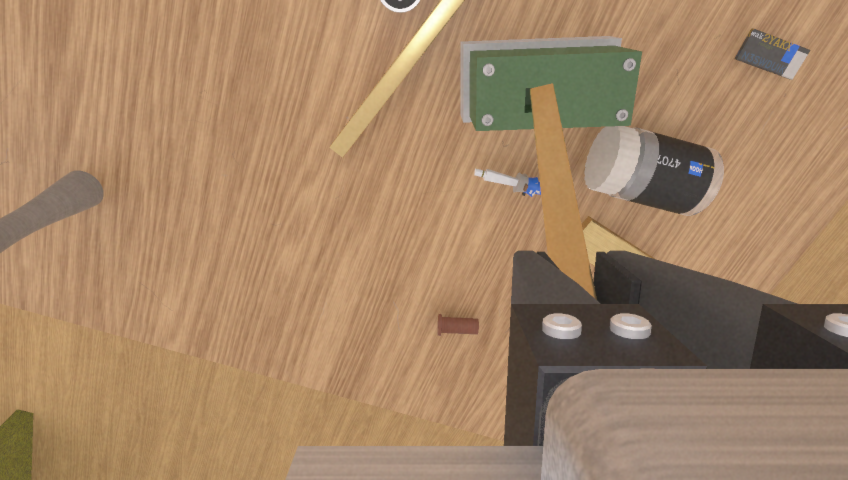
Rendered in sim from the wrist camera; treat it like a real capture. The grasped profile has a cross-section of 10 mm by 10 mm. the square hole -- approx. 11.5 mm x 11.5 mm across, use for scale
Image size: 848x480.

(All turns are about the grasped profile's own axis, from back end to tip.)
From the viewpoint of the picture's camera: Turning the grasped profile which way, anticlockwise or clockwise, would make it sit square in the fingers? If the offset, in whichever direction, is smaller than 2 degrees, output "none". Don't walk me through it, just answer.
clockwise
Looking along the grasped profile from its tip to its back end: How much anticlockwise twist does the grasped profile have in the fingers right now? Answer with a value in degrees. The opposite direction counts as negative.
-17
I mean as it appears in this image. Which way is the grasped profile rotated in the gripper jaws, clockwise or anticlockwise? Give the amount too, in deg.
17 degrees anticlockwise
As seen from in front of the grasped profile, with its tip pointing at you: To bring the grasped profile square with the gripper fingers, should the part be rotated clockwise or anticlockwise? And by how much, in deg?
17 degrees anticlockwise
